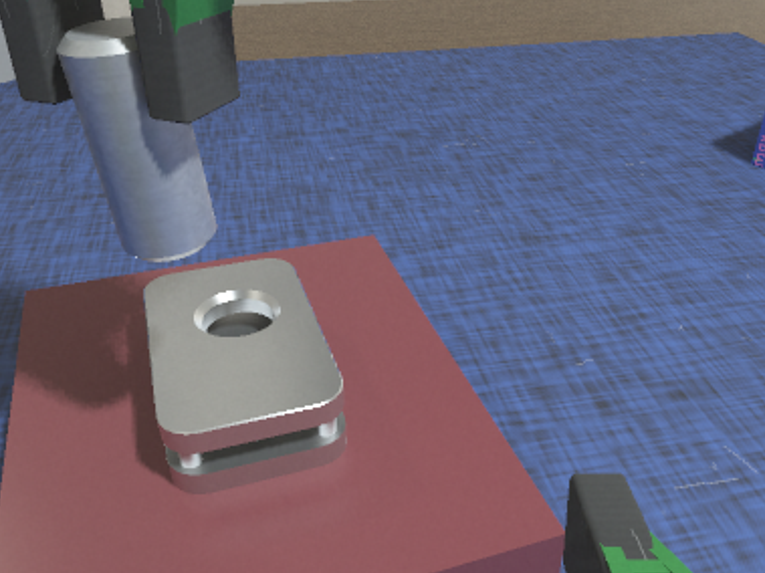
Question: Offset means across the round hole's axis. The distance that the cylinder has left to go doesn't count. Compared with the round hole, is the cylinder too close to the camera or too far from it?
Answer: Too close
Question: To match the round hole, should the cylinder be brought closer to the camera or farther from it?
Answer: Farther
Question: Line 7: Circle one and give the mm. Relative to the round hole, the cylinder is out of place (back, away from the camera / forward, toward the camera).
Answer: Forward, toward the camera, 31.8 mm
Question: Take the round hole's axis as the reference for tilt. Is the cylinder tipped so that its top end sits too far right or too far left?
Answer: left
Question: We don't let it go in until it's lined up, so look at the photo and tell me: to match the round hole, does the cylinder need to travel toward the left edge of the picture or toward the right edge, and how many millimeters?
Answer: Toward the right edge, 12.0 mm
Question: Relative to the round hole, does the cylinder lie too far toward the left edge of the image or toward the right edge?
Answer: It lies too far toward the left edge.
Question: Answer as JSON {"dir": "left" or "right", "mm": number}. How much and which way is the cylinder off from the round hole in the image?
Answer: {"dir": "left", "mm": 12.0}
